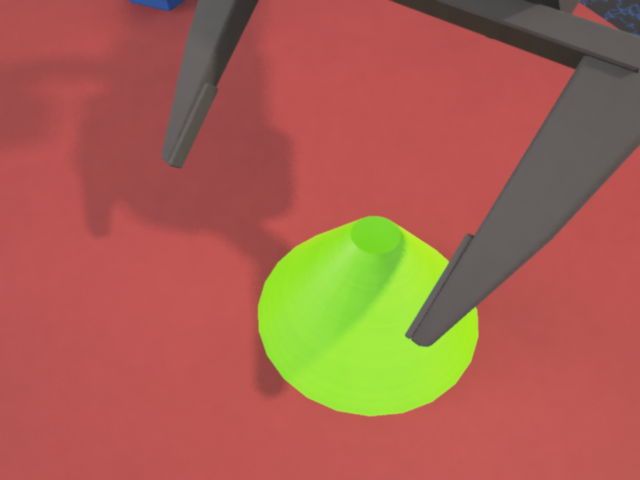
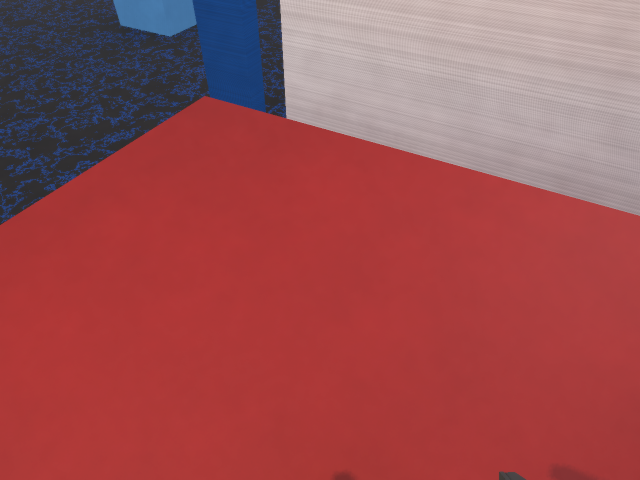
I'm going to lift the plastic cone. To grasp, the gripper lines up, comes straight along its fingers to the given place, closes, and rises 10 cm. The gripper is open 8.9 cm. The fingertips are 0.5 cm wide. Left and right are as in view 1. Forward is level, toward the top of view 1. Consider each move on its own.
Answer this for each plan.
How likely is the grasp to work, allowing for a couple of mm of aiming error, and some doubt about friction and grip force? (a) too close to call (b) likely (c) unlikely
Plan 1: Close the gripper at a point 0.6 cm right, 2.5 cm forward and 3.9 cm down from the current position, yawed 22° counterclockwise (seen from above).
c
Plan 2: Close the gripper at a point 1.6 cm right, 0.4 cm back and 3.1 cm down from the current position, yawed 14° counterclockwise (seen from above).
c
